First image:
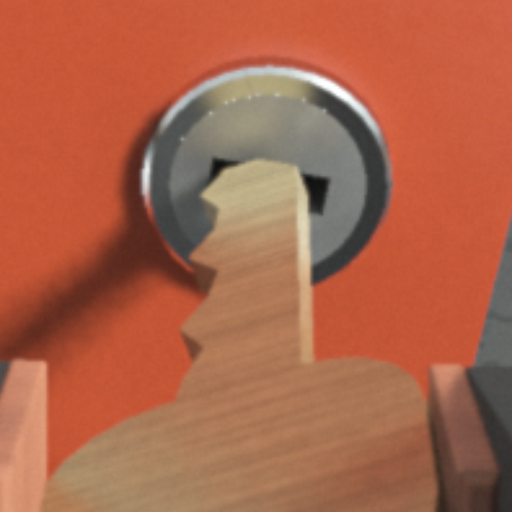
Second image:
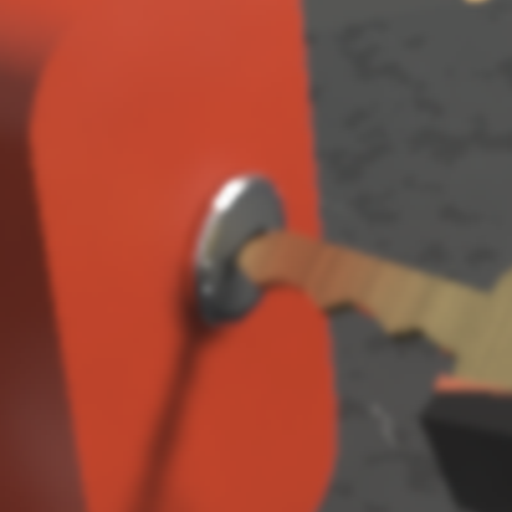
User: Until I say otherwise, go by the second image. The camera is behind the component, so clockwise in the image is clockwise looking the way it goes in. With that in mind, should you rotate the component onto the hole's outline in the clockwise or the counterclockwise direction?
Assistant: Rotate it in the clockwise direction.
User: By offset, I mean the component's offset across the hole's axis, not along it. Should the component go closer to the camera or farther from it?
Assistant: Farther
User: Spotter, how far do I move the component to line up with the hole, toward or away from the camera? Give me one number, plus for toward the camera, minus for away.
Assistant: -1.9 mm
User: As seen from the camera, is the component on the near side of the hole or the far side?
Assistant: near
